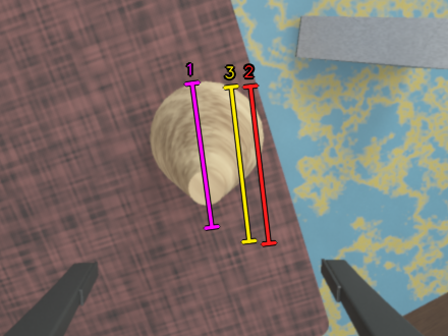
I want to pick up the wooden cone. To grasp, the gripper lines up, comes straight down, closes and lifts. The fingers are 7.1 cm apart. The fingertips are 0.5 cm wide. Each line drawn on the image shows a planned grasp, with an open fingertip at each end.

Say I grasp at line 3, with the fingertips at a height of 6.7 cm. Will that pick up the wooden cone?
No.
